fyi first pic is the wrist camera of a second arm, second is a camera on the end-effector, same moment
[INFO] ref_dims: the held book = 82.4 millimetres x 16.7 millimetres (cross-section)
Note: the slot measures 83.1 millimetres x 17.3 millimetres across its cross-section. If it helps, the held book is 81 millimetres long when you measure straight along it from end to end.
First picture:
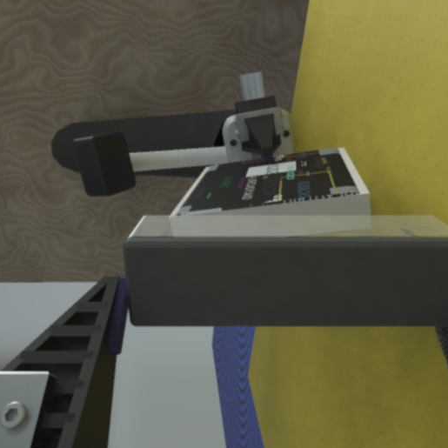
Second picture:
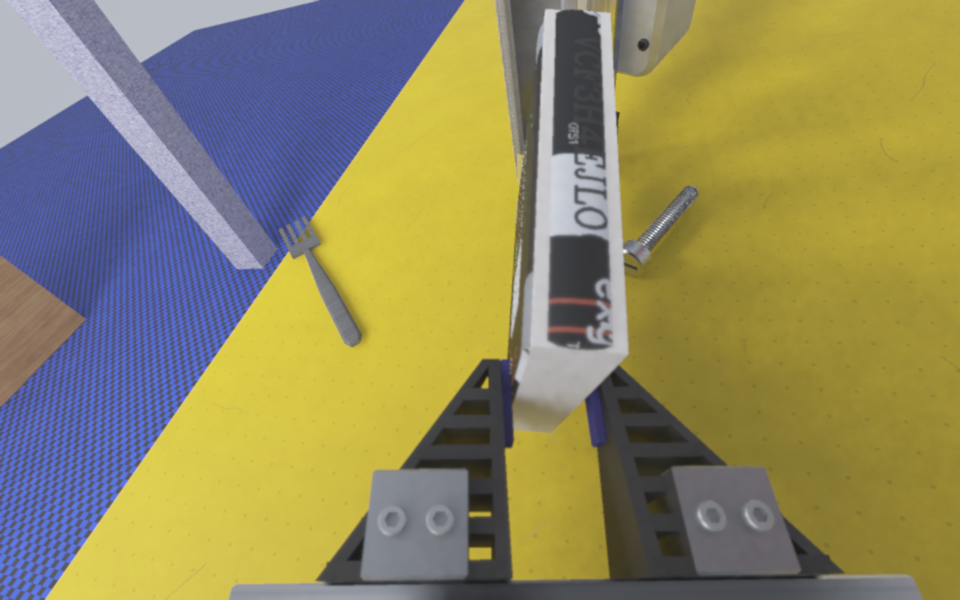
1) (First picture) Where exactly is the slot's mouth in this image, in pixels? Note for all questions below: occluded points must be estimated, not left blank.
(286, 252)
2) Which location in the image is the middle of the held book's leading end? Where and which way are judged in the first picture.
(265, 222)
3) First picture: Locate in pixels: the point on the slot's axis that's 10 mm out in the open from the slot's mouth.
(282, 241)
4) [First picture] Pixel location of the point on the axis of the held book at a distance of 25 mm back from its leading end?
(268, 201)
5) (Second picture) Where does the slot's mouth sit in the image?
(540, 86)
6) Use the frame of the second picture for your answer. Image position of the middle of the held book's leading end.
(552, 141)
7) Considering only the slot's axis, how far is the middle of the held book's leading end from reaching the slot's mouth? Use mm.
36.0 mm
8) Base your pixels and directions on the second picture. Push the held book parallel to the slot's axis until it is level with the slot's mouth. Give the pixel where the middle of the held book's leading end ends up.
(546, 75)
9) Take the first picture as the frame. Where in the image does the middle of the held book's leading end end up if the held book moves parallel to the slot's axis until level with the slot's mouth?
(274, 258)
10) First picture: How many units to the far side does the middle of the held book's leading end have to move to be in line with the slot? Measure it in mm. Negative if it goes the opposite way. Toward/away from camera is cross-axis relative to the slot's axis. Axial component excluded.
-0.9
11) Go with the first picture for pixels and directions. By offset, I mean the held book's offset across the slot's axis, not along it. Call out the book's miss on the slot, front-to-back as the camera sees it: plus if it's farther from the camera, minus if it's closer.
+0.9 mm
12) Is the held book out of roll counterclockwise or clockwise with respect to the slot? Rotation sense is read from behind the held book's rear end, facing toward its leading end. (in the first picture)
clockwise
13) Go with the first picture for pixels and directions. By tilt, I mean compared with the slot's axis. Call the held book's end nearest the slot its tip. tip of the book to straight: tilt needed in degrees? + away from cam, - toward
-2°
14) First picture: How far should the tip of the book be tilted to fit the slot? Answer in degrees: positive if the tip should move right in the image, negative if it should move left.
+9°
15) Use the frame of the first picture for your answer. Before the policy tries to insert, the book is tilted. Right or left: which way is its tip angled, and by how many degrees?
Left, 9 degrees
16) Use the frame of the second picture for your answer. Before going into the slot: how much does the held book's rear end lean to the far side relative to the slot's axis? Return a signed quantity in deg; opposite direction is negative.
8
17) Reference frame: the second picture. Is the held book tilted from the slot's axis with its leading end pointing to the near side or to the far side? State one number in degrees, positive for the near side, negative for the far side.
8
